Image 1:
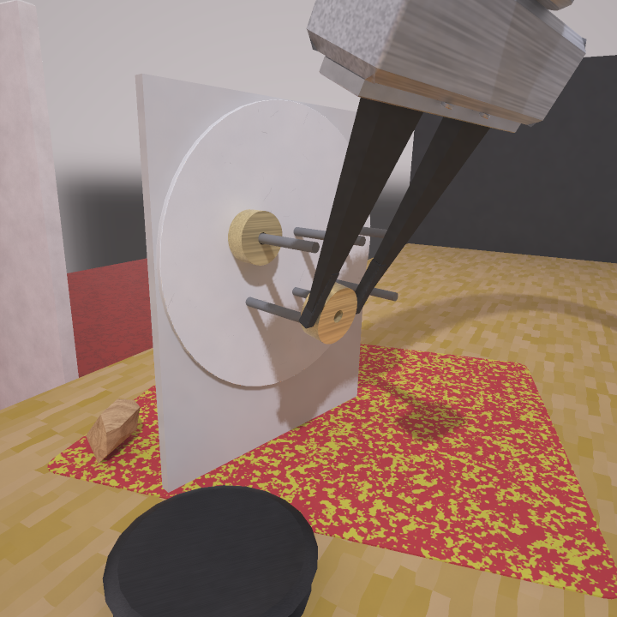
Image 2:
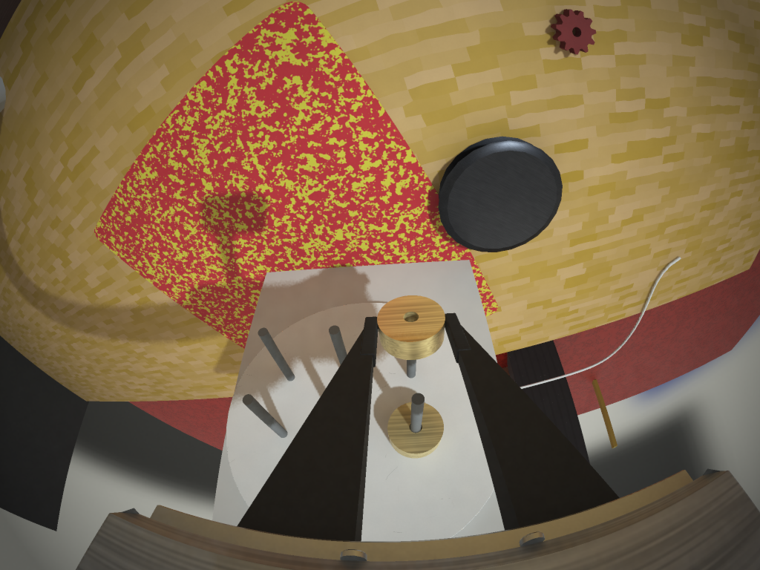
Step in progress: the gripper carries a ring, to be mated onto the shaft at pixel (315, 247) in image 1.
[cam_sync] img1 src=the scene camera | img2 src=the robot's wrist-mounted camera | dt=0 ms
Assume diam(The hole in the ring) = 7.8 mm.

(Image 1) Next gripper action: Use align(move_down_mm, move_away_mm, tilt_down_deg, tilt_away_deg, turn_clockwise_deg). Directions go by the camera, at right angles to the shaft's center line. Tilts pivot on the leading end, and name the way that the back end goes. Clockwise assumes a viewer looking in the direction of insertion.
align(-33.1, -10.6, -9, -4, 0)
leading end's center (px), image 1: [320, 307]
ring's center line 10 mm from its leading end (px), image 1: [333, 314]
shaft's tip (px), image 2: [418, 398]
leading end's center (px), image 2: [411, 335]
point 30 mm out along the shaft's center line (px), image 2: [420, 370]
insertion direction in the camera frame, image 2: [0.07, 0.68, 0.73]
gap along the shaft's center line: 4.7 mm
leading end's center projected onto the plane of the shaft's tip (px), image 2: [411, 340]
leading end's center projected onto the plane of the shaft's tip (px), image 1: [314, 306]
